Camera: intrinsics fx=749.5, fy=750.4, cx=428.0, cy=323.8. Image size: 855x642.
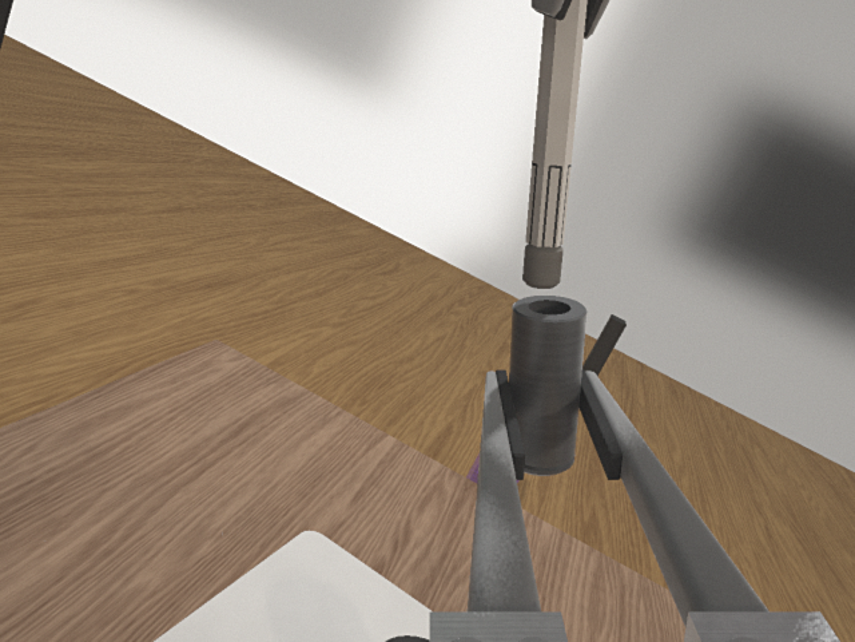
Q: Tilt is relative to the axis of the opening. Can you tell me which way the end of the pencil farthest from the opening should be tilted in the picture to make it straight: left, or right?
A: Left
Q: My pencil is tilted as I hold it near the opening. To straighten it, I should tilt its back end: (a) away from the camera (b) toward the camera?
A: b
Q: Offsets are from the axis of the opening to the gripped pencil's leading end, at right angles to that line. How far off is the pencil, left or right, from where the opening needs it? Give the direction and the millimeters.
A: 2 mm left
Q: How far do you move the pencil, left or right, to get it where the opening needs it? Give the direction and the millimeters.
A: 2 mm right
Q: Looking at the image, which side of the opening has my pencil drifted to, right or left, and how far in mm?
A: Left, 2 mm
